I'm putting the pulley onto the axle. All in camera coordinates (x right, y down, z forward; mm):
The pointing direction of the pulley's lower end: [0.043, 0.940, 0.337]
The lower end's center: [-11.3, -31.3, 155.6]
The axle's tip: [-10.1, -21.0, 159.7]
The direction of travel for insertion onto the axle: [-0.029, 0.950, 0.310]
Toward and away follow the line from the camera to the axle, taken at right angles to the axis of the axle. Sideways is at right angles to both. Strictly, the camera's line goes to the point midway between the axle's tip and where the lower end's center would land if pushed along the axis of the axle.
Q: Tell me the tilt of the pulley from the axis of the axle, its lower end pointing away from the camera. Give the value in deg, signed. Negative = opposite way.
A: 1
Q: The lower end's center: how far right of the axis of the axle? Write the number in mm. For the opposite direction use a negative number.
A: -1.5
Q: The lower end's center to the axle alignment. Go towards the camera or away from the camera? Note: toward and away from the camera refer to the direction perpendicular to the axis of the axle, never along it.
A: Away
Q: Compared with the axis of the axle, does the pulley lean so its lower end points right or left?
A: Right
